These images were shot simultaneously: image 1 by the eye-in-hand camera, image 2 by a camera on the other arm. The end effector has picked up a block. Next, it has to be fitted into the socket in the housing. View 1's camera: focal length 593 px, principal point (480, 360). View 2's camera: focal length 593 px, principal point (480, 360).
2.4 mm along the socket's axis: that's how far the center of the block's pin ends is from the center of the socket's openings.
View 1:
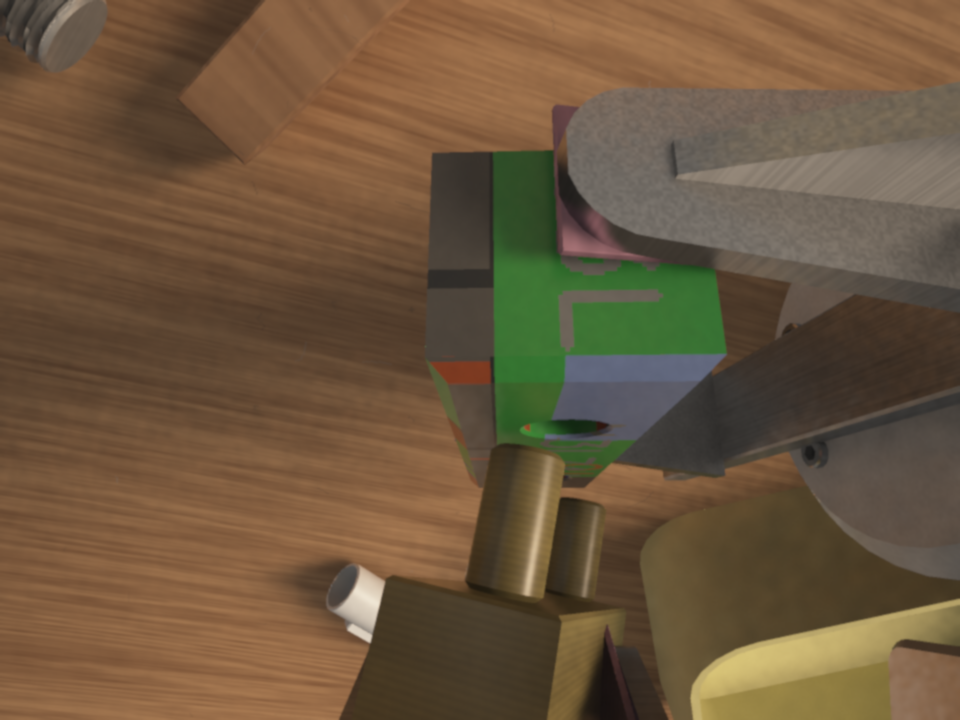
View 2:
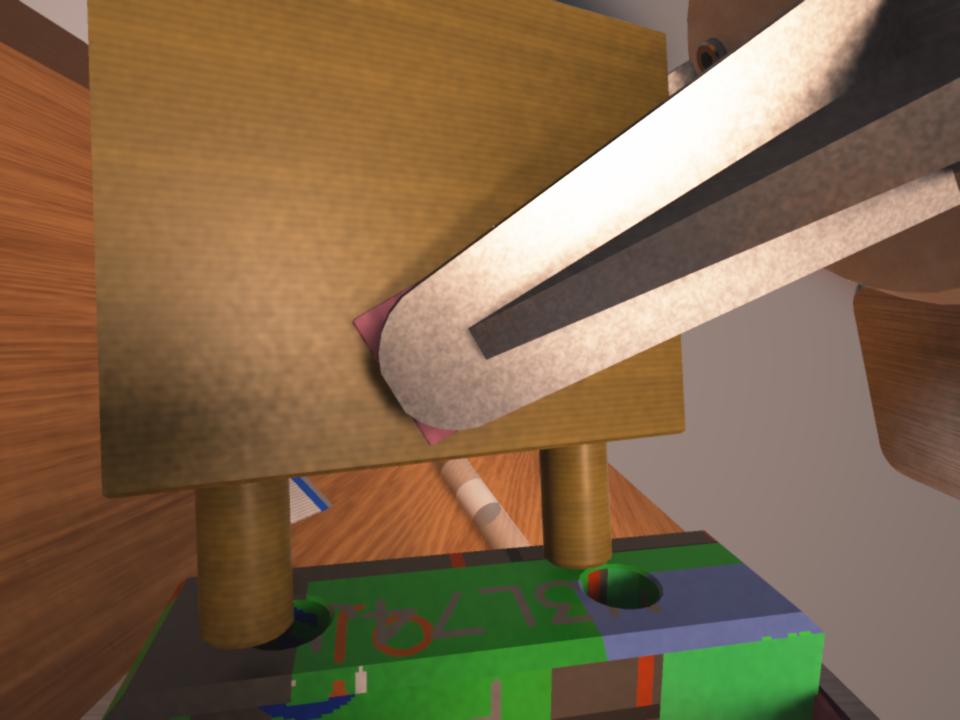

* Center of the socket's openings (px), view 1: (551, 459)
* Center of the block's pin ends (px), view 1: (560, 481)
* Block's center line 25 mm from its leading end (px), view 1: (526, 689)
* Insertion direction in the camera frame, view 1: [0.00, -0.95, 0.33]
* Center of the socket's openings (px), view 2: (462, 601)
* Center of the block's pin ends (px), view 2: (434, 591)
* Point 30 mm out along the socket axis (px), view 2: (460, 322)
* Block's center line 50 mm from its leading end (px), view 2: (414, 110)
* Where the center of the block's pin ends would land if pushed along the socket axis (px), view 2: (435, 612)
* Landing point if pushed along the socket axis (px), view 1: (559, 463)
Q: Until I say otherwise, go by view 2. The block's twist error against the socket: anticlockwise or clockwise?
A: The twist error is anticlockwise.
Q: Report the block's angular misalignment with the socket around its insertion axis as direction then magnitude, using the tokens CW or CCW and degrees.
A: CCW 16
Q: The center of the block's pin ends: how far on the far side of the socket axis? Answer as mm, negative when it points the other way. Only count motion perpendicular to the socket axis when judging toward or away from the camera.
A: -2
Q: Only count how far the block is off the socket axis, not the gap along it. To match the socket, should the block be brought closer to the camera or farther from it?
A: Farther
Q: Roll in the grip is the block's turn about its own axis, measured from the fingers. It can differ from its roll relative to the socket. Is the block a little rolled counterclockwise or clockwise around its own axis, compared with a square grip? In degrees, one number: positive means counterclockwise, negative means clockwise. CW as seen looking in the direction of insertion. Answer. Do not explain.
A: 16
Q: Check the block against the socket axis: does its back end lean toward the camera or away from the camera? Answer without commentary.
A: Away
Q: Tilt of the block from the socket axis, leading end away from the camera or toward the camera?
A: Toward
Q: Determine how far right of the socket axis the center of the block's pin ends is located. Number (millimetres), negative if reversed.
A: -3
